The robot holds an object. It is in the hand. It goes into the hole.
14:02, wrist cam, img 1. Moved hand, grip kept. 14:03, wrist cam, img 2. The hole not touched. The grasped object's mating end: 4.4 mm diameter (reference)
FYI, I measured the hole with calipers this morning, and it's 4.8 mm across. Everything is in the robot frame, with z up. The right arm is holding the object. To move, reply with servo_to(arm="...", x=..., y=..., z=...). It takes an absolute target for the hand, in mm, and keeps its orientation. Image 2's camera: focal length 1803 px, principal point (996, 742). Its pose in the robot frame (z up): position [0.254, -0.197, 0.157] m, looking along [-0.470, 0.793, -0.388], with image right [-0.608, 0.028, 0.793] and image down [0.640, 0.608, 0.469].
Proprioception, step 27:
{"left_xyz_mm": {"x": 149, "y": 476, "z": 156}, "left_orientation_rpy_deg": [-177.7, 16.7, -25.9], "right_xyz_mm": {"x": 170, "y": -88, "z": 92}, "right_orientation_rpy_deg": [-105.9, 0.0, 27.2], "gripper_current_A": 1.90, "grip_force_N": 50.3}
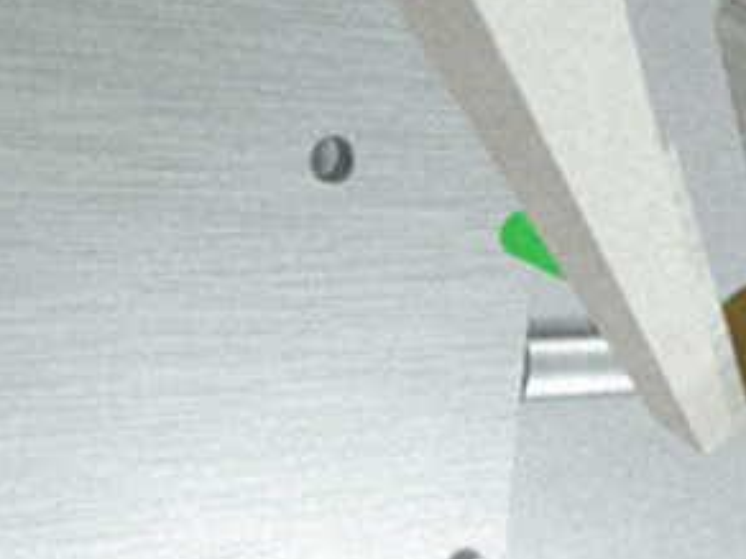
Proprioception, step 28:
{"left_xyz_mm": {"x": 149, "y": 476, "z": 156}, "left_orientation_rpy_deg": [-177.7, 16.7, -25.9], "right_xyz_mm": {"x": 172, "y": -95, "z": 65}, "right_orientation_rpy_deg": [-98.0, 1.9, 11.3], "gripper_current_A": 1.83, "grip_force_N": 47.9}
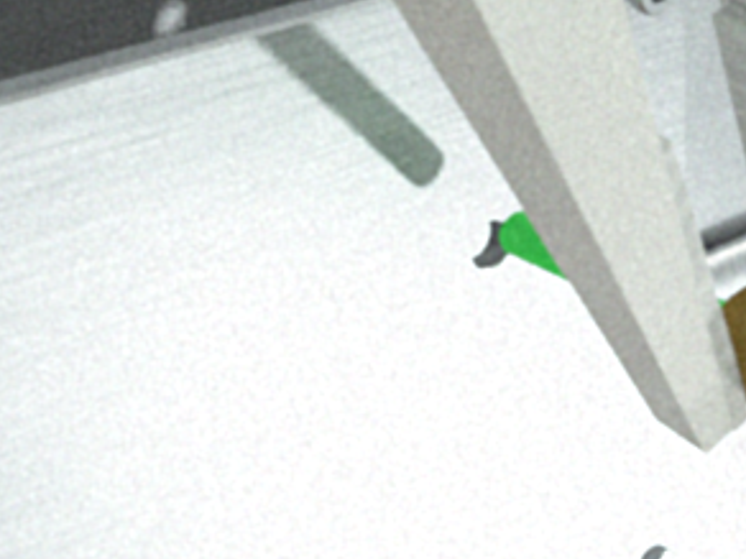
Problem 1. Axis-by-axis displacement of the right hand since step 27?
{"x": 2, "y": -7, "z": -27}
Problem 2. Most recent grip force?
47.9 N
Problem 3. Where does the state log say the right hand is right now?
{"x": 172, "y": -95, "z": 65}
